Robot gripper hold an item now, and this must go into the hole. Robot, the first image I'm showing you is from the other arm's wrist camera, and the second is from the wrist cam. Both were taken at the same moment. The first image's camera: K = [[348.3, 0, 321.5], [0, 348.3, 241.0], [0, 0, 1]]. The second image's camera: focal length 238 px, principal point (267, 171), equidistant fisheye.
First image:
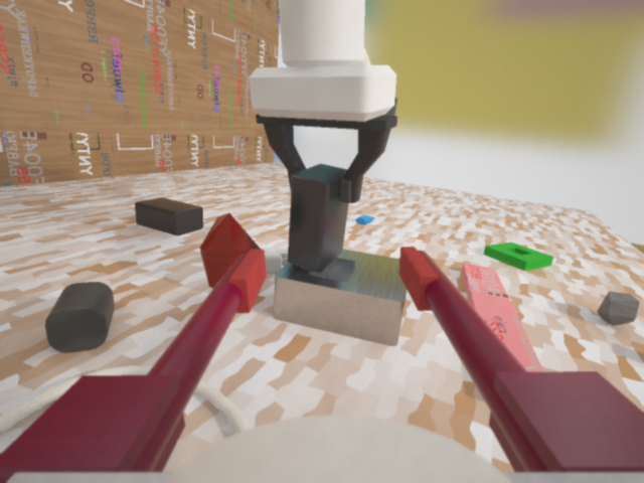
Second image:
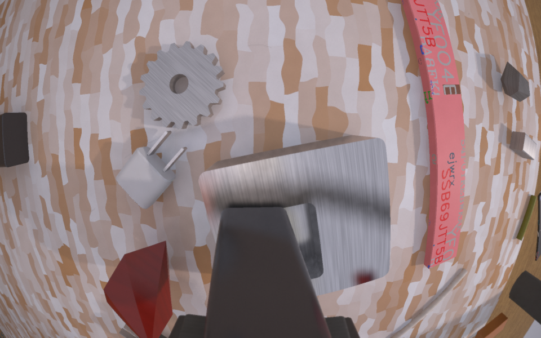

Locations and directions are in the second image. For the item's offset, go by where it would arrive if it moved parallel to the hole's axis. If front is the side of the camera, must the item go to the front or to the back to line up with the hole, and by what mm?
To the back, 4.6 mm.
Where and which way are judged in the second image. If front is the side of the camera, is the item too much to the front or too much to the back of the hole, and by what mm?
Too much to the front, 4.6 mm.
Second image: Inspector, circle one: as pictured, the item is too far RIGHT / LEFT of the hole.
Left
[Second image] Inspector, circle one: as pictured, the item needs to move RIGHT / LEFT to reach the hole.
Right
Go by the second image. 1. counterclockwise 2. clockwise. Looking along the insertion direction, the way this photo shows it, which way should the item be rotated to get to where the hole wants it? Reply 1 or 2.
1
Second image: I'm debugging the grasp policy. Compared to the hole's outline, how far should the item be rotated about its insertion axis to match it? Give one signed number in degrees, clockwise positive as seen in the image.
-11.9°
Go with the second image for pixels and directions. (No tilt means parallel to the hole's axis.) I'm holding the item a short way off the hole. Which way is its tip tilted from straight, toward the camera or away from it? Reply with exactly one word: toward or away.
toward
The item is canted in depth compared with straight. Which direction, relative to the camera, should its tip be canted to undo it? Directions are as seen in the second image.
Away from the camera
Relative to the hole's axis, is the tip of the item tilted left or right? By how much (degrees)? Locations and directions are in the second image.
left, 3.0 degrees
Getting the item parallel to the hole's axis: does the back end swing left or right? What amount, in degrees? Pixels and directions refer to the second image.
left, 3.0 degrees
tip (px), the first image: (315, 256)
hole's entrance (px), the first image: (334, 267)
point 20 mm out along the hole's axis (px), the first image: (337, 241)
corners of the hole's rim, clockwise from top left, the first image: (323, 255), (358, 261), (348, 282), (307, 274)
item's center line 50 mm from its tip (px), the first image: (321, 192)
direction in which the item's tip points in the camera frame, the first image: [-0.09, 0.89, 0.45]
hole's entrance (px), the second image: (291, 248)
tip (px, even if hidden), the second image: (254, 247)
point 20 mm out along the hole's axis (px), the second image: (297, 272)
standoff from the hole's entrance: 0.0034 m
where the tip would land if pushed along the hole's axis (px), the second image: (254, 243)
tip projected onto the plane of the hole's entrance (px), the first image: (315, 260)
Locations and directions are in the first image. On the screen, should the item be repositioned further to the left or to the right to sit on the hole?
It should be repositioned further to the right.
